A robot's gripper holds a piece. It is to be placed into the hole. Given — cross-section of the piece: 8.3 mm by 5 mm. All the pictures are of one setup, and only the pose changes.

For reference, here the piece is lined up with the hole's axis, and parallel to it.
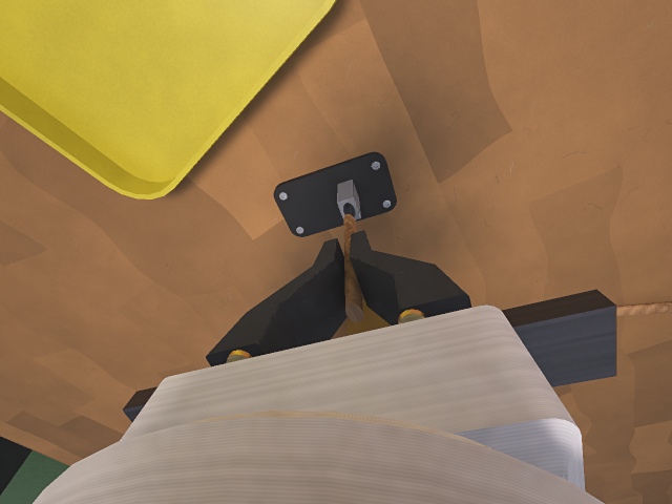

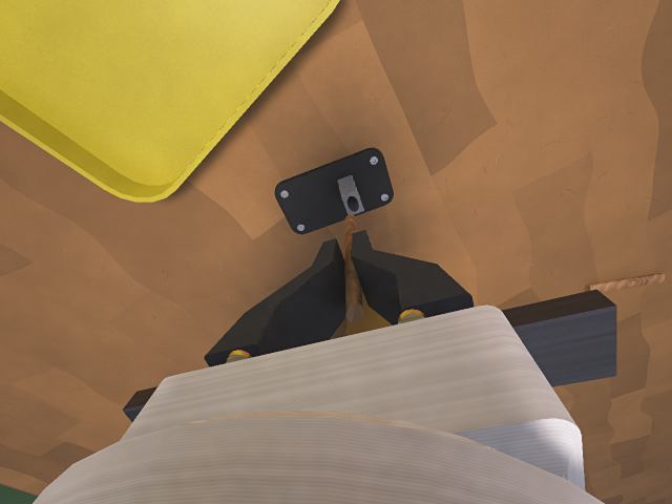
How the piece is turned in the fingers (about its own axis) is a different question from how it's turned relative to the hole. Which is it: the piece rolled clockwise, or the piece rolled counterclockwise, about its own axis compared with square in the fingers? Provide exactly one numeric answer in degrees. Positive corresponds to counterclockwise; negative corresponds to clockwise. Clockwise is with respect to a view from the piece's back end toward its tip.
-28

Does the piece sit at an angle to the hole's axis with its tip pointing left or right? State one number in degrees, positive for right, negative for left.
+6

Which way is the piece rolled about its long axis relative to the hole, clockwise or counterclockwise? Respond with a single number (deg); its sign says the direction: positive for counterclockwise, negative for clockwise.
-28

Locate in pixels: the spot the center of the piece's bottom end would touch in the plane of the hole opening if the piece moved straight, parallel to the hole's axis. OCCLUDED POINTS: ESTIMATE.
[345, 205]

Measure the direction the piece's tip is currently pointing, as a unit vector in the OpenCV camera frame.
[0.01, -0.58, 0.81]

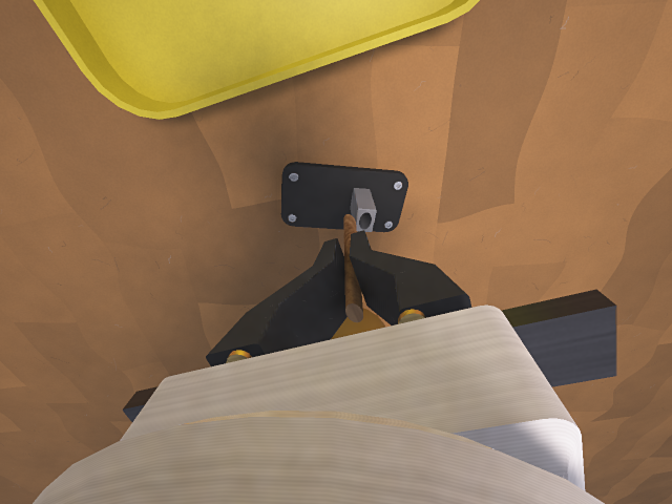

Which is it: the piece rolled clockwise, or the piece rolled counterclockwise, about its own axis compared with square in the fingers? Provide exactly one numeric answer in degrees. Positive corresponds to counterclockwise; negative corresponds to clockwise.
0

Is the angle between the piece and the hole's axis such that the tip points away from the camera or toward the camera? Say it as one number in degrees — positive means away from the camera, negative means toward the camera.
+2

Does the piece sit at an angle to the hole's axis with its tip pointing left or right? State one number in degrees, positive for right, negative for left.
+4

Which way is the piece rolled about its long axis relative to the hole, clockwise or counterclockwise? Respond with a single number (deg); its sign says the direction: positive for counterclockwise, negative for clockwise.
+26

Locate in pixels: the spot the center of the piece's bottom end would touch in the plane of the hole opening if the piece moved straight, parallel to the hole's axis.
[349, 221]

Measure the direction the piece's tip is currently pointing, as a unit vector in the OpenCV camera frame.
[0.01, -0.58, 0.81]
